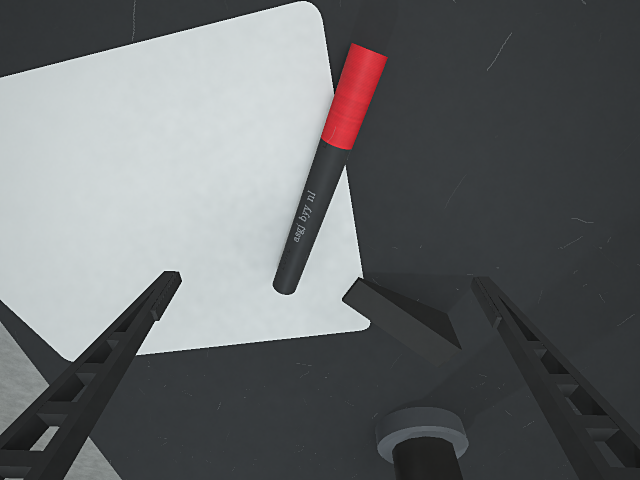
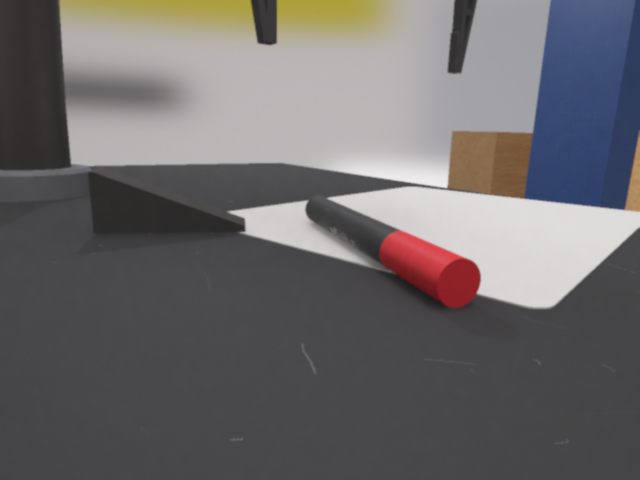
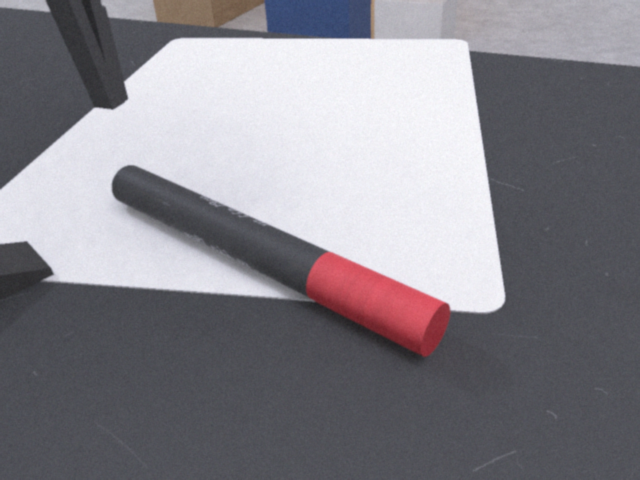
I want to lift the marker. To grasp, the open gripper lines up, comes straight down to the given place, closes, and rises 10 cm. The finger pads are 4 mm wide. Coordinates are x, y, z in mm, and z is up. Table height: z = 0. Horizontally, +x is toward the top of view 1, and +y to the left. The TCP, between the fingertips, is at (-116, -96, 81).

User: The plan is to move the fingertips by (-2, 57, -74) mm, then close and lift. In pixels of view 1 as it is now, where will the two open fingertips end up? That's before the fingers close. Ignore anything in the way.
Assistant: (131, 187) and (308, 189)

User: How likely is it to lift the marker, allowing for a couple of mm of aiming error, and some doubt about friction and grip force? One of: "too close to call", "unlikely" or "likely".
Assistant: unlikely

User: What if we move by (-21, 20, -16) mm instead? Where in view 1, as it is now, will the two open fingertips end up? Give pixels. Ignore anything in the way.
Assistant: (160, 288) and (393, 292)

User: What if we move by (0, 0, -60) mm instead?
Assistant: (229, 196) and (424, 198)

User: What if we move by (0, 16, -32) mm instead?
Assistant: (174, 224) and (403, 228)

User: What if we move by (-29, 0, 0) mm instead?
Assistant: (200, 333) and (450, 338)

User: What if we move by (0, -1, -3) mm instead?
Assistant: (188, 270) and (472, 275)

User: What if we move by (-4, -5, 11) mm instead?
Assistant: (186, 309) and (498, 315)

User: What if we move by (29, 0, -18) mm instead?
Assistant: (180, 171) and (474, 175)

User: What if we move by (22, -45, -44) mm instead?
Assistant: (319, 165) and (556, 168)
